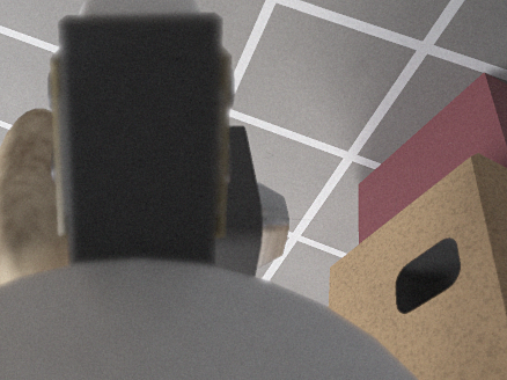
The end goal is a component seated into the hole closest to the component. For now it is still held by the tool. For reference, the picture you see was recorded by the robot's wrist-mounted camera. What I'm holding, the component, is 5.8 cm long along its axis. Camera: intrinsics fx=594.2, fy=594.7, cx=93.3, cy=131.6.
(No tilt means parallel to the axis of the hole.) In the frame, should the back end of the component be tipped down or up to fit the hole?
up
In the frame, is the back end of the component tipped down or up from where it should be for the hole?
down
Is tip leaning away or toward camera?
toward
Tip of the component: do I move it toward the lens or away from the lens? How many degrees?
Away from the lens, 4°
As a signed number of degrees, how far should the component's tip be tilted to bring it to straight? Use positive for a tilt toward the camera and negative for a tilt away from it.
-4°
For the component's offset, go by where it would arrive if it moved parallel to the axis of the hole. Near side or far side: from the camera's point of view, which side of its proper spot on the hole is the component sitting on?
Near side
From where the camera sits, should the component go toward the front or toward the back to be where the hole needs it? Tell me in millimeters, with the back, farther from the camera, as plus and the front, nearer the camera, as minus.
+1 mm
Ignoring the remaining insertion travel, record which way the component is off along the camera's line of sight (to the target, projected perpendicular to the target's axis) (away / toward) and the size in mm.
Toward, 1 mm
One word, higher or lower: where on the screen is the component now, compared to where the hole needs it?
lower
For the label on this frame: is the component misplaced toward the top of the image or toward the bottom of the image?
Bottom
